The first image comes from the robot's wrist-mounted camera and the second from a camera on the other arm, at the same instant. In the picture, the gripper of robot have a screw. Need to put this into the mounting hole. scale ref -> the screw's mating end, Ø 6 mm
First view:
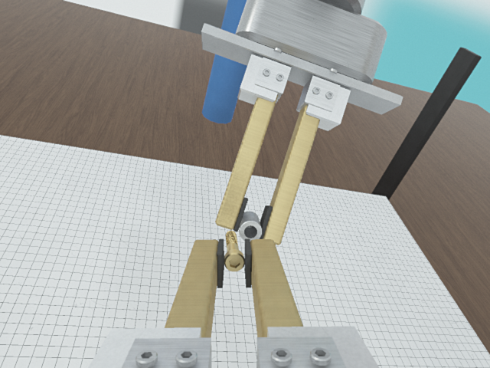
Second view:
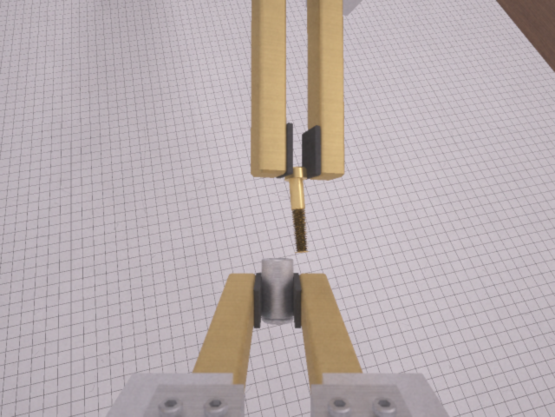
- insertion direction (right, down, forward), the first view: [-0.03, -0.16, 0.99]
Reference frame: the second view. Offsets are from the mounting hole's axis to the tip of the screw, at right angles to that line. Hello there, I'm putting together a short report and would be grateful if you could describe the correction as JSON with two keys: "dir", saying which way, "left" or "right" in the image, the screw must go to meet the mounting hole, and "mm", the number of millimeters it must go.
{"dir": "left", "mm": 9.6}
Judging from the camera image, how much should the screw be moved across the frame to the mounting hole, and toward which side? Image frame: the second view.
9.6 mm toward the left
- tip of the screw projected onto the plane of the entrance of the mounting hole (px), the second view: (301, 258)
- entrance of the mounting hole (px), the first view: (250, 231)
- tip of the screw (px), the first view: (230, 235)
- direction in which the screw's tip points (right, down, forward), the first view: [-0.09, -0.22, 0.97]
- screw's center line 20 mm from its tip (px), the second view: (297, 203)
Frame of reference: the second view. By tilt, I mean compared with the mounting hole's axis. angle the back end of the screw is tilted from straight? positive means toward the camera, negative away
-2.3°
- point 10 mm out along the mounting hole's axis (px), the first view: (251, 237)
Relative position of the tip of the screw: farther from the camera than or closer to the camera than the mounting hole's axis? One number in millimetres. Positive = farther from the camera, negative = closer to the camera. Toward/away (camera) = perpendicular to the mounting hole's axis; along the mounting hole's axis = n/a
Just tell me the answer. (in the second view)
4.9
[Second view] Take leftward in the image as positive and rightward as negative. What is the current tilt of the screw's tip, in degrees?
-4.4°
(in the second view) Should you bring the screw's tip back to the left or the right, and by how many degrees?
The left, 4.4°
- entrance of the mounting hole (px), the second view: (277, 258)
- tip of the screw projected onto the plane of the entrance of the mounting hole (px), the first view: (230, 234)
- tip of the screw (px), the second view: (301, 252)
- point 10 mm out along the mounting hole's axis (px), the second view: (277, 232)
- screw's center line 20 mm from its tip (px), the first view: (232, 250)
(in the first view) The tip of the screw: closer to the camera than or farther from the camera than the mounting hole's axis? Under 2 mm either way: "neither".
neither
